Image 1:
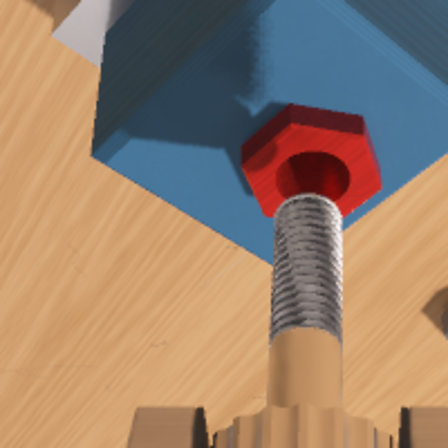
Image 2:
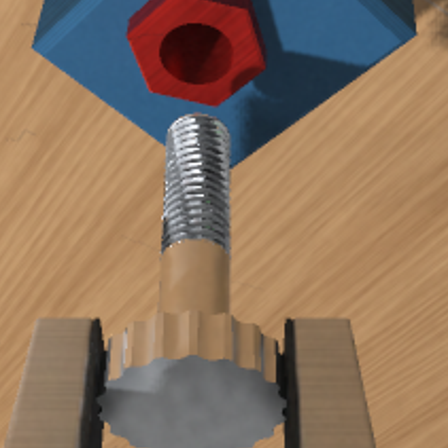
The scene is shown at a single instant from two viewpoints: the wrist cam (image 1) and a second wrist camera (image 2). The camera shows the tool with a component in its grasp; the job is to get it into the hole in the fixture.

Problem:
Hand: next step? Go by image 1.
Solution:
Tilt the component's rear end 3° to the right, pivoting on its tip. Shift the component 0.7 mm to the right and 4.2 mm further from the camera. Then slide it straight in.
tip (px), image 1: (308, 217)
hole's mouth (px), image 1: (312, 179)
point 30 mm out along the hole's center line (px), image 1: (321, 370)
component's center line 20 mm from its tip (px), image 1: (305, 348)
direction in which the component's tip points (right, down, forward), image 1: [0.00, -0.79, 0.61]
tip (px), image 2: (198, 135)
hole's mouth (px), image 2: (196, 54)
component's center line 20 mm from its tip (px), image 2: (195, 258)
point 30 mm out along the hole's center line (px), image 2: (179, 223)
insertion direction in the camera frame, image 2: [0.05, -0.77, 0.64]
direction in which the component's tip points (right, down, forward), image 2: [0.00, -0.79, 0.61]
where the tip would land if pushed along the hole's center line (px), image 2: (203, 81)
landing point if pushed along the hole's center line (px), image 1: (305, 154)
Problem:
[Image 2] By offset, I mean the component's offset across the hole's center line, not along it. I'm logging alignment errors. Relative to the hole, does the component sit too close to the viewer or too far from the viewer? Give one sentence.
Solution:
It sits too far from the viewer.
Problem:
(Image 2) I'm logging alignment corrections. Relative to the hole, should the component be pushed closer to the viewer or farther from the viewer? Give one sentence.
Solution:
It should be pushed closer to the viewer.
